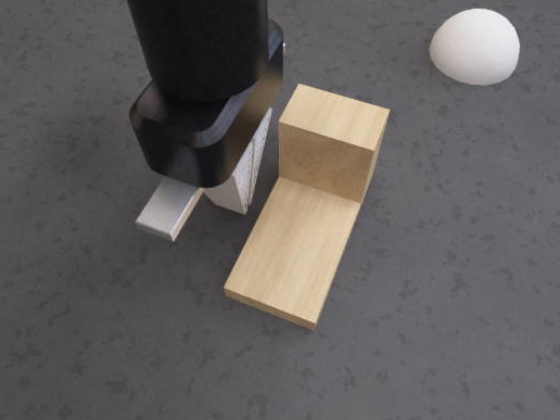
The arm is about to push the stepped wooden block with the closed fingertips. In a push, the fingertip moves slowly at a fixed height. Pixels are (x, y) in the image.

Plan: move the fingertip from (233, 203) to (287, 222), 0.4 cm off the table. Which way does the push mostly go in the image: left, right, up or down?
right

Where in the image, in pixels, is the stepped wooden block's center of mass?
(318, 184)

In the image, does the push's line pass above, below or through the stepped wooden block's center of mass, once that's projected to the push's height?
Below it

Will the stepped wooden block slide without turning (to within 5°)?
No
